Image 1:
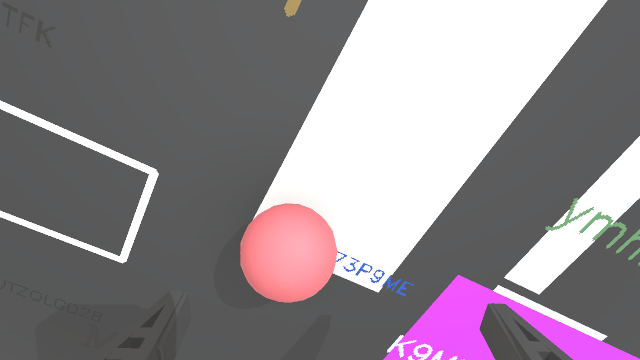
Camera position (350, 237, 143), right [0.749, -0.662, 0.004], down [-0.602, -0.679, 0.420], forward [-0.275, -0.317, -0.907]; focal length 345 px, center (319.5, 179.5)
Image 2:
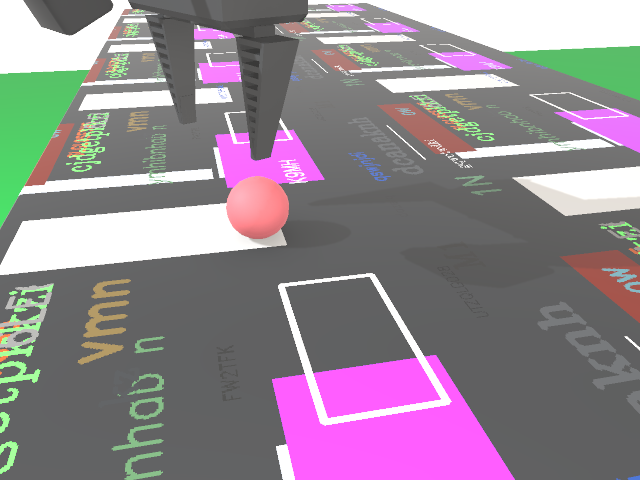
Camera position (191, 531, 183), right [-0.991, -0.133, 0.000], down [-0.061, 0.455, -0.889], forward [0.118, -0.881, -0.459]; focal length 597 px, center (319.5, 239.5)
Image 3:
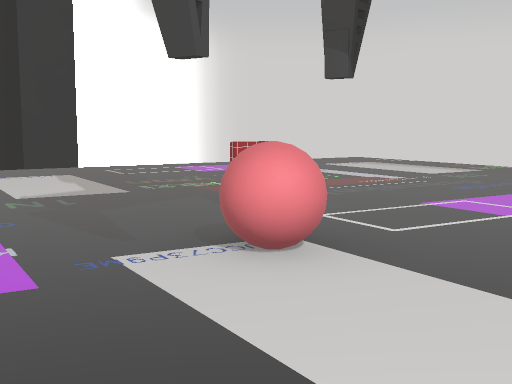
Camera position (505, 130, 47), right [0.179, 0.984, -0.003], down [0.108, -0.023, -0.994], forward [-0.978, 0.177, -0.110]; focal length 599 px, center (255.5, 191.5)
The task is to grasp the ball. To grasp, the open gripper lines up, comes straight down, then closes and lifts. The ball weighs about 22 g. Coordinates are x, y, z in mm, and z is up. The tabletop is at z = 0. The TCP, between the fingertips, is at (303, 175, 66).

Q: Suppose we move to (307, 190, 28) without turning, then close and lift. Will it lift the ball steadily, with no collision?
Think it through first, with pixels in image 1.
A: Open fingertips: (198, 200) and (427, 210)
Their height above the table: 28 mm
Way in: clear.
Between the pads: nothing. They close 3 mm to the side of it.
Answer: No.

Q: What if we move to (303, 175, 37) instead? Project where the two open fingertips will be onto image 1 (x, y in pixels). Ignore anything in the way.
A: (216, 245) and (449, 255)

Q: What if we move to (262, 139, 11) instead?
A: (230, 303) and (402, 309)

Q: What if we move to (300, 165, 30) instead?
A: (236, 253) and (451, 262)

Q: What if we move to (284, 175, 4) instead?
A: (209, 226) and (393, 234)

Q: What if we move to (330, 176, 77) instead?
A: (245, 279) and (598, 293)

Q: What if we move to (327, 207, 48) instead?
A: (178, 152) and (473, 166)
